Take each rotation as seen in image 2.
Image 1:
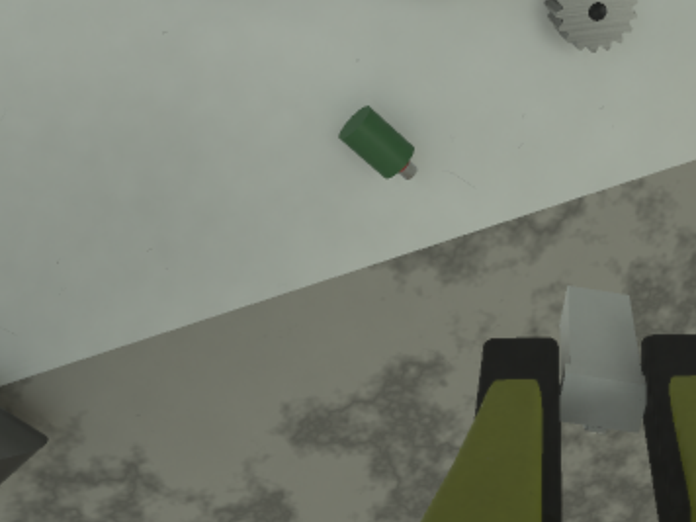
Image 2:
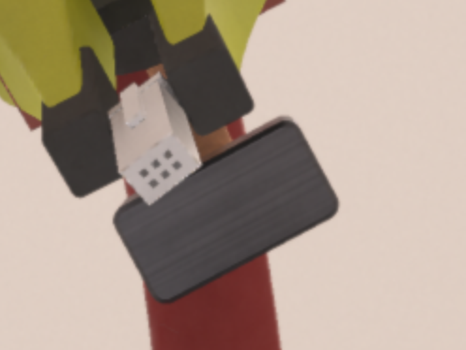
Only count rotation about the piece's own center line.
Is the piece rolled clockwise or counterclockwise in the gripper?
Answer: Counterclockwise
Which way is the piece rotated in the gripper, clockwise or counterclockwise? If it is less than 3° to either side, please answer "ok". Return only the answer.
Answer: Counterclockwise
